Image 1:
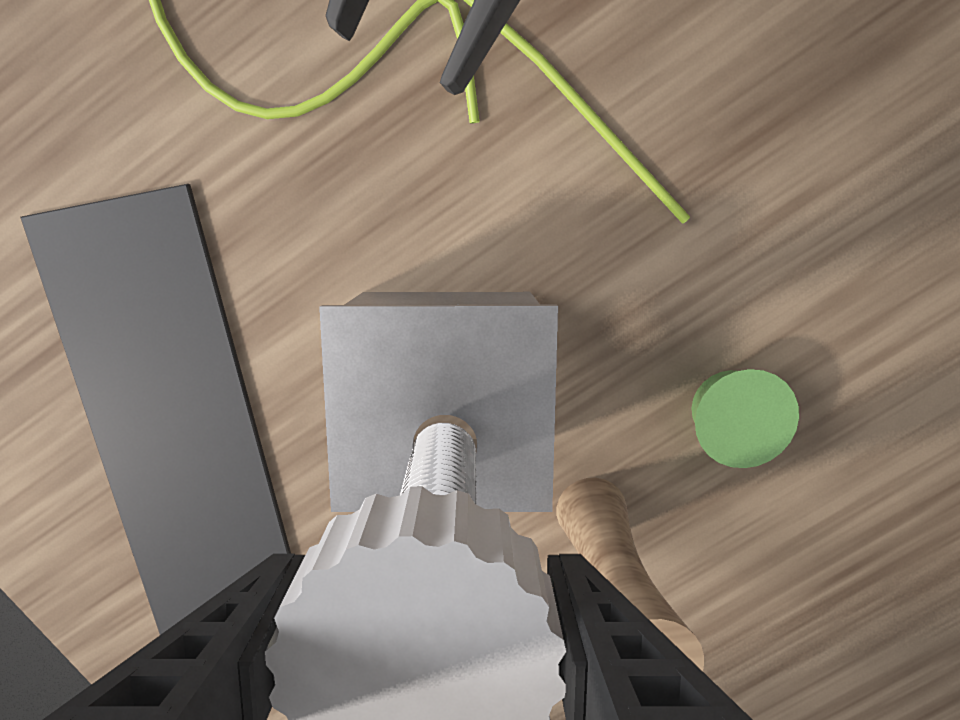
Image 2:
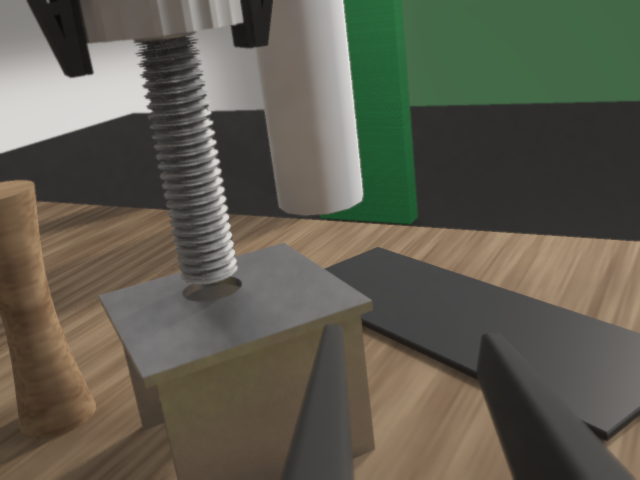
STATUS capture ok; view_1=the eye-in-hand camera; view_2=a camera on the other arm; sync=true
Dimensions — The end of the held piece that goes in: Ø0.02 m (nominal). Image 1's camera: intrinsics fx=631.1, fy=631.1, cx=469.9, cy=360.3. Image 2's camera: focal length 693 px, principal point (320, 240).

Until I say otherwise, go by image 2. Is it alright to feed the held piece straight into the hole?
Yes. It's lined up and straight, so guide it straight in.
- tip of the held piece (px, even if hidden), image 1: (444, 451)
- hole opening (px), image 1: (445, 445)
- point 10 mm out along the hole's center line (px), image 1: (443, 457)
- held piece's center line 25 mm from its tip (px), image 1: (439, 485)
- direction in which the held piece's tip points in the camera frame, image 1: [0.01, -0.22, 0.98]
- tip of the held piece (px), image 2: (209, 273)
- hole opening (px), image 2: (212, 288)
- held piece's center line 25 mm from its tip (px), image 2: (196, 203)
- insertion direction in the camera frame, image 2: [0.12, 0.93, 0.35]
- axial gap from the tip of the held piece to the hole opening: 6 mm
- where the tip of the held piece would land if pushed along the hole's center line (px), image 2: (212, 288)
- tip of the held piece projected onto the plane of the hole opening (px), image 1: (444, 445)
